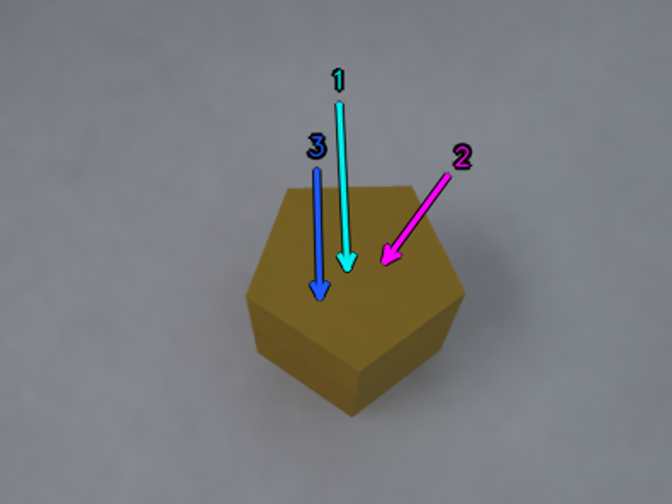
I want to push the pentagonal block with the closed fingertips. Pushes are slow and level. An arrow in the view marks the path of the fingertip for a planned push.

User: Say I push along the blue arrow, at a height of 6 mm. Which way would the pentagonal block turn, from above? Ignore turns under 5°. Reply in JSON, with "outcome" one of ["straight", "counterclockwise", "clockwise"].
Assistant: {"outcome": "counterclockwise"}
